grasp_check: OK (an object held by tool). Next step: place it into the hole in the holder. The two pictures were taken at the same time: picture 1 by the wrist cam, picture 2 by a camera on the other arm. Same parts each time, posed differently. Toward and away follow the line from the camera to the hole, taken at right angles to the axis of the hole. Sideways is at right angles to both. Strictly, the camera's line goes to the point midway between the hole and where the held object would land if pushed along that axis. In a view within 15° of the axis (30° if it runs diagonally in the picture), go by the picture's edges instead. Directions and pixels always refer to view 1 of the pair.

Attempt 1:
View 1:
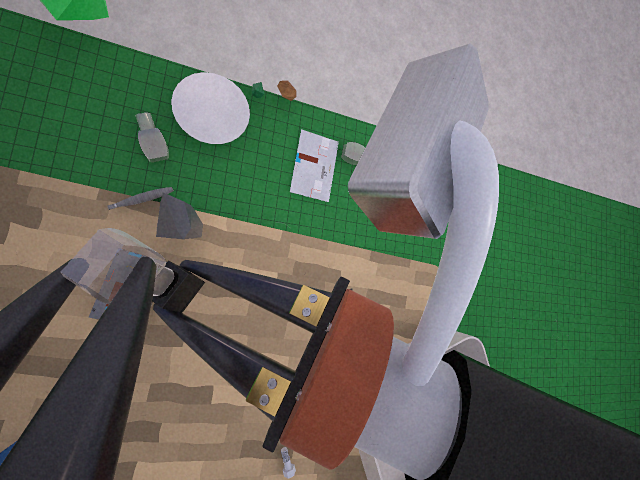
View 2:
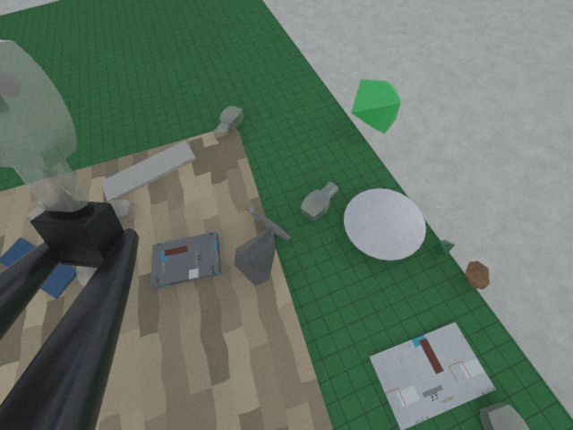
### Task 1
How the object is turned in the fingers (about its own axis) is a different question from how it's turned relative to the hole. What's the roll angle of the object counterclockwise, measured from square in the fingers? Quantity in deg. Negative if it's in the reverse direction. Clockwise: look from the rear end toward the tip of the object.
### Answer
-31.6
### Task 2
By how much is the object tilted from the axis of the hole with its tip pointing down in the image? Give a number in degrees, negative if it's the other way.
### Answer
-0.5
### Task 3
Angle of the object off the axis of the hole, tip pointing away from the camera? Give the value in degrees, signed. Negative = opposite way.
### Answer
3.4
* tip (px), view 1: [162, 282]
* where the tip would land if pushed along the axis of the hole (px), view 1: [165, 283]

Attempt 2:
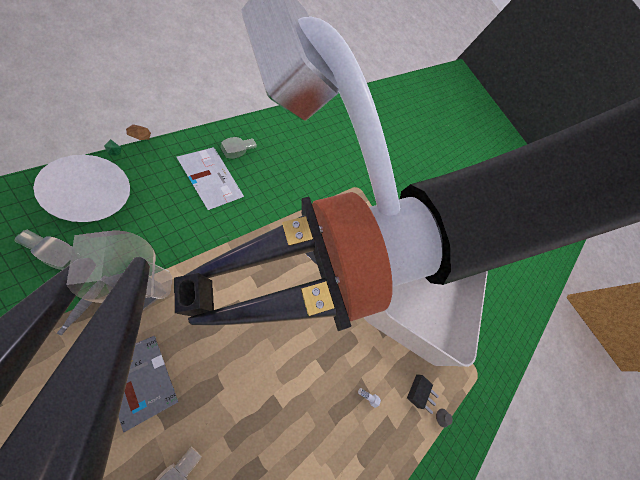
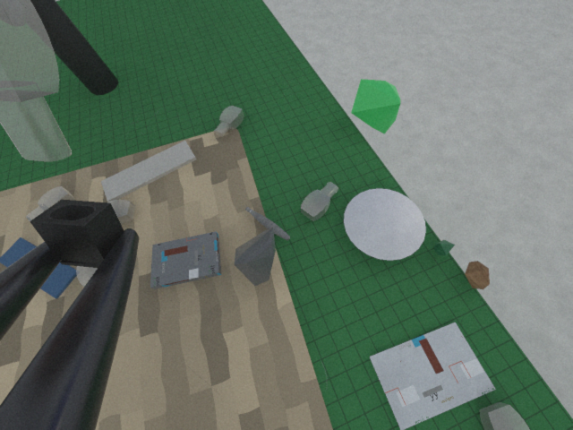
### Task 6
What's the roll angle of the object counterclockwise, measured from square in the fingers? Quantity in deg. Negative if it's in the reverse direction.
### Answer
6.6
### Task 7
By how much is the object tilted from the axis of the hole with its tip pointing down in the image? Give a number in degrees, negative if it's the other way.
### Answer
0.0
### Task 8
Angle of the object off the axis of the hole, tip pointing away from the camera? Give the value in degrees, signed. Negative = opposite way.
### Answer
0.0
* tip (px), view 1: [163, 284]
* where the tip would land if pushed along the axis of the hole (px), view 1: [182, 291]

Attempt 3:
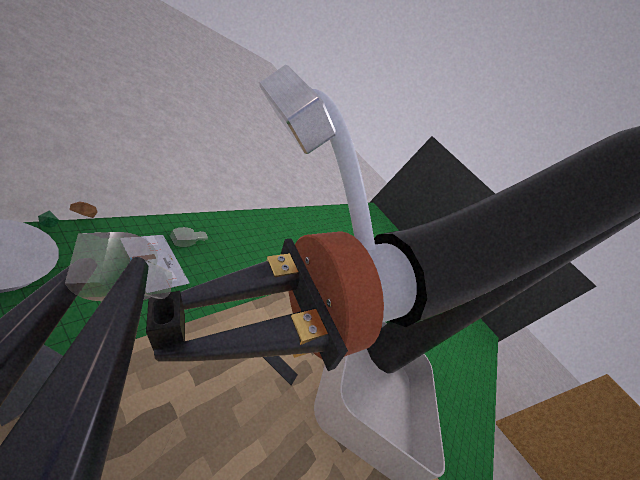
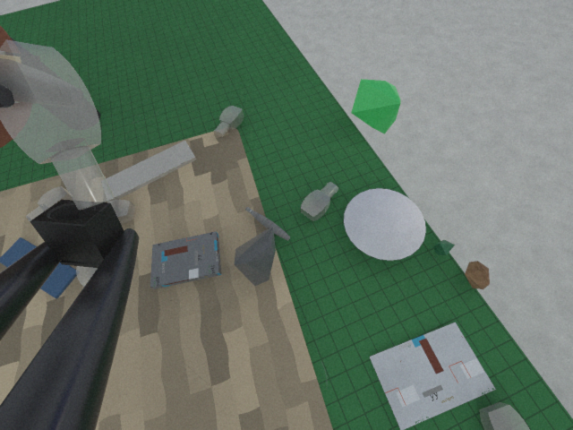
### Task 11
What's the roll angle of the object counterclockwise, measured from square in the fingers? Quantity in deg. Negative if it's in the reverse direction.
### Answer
0.9
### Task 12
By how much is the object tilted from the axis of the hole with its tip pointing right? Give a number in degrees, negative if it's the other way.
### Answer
23.6
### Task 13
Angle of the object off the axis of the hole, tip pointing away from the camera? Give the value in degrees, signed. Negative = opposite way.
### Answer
18.3
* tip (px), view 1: [163, 284]
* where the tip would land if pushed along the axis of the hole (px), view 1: [165, 289]

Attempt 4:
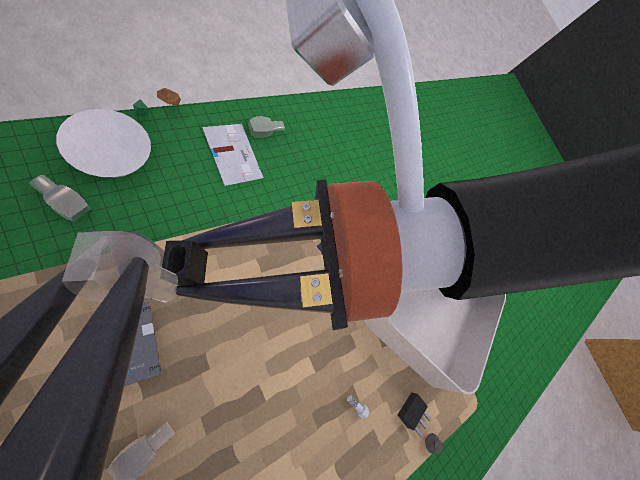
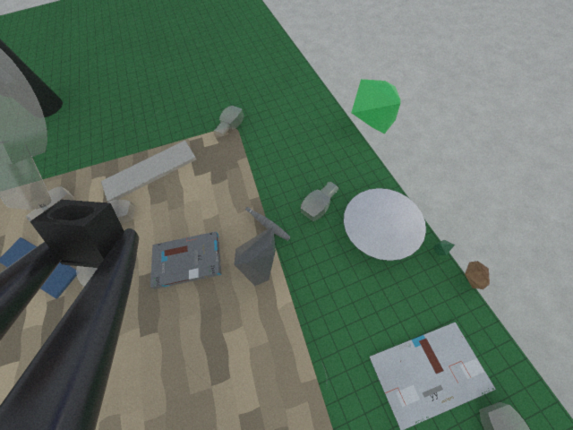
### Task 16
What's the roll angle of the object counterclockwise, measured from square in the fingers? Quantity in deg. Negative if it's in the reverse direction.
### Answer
-0.3
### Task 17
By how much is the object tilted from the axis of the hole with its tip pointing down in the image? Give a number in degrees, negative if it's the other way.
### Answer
0.4
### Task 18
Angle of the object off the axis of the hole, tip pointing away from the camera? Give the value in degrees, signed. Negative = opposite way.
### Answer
-5.8
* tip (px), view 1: [169, 287]
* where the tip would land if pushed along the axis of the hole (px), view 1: [171, 288]

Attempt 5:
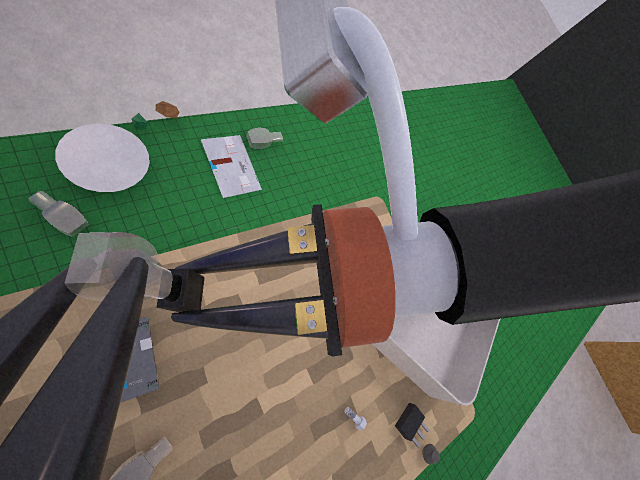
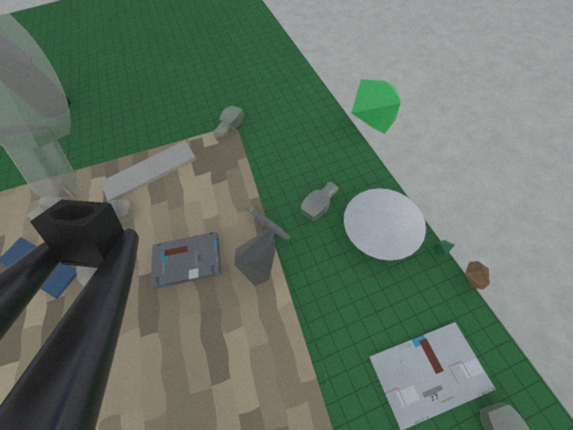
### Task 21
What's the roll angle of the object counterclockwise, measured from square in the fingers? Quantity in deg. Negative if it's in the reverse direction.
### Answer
0.0
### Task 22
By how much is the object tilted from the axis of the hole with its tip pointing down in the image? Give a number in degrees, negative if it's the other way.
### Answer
0.0
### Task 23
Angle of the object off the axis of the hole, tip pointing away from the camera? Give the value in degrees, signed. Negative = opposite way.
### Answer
0.0
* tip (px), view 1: [163, 284]
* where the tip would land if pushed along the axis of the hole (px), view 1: [172, 287]

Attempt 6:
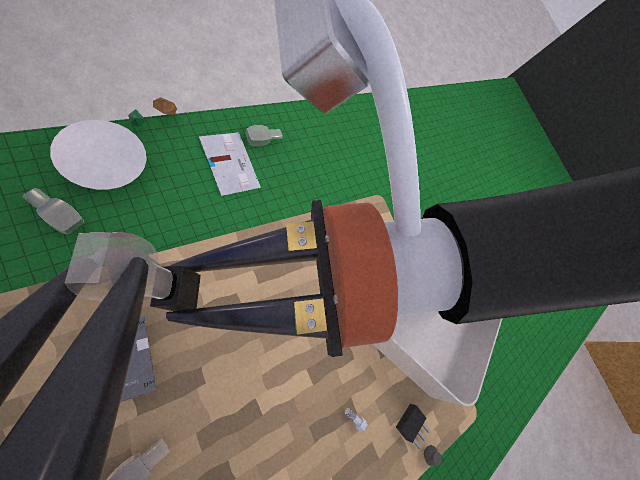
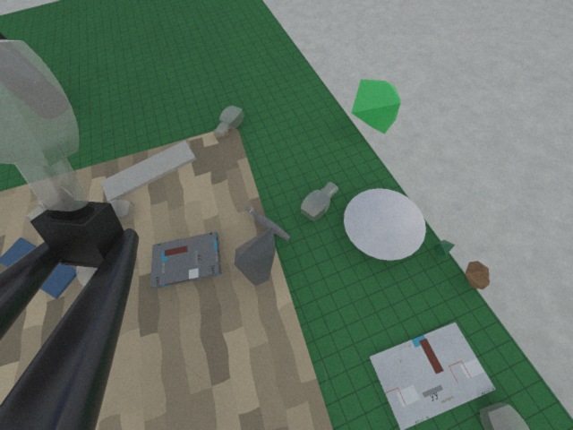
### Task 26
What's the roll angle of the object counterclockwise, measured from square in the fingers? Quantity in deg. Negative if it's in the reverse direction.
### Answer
0.0
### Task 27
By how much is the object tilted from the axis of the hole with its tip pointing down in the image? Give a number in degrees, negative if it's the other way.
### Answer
0.0
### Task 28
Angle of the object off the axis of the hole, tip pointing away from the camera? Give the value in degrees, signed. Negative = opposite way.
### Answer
0.0
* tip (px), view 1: [163, 284]
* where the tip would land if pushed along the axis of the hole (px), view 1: [166, 285]
